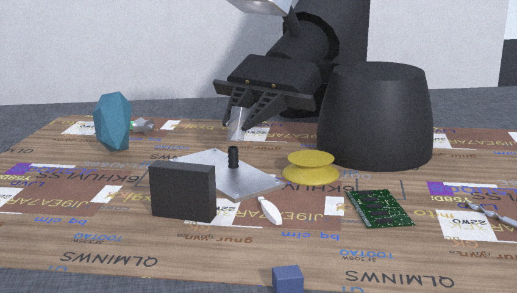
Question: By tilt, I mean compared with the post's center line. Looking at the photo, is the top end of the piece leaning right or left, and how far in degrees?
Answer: Right, 11°
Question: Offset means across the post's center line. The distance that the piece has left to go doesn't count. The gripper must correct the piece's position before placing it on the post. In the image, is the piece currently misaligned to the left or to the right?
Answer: To the right
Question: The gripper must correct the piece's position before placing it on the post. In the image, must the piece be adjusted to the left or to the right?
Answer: To the left
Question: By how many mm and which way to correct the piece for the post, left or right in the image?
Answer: 1.9 mm left
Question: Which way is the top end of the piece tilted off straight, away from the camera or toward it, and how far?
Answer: Away from the camera, 22 degrees
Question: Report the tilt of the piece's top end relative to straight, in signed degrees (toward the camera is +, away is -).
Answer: -22°
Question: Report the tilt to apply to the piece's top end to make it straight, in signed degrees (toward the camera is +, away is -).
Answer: +22°
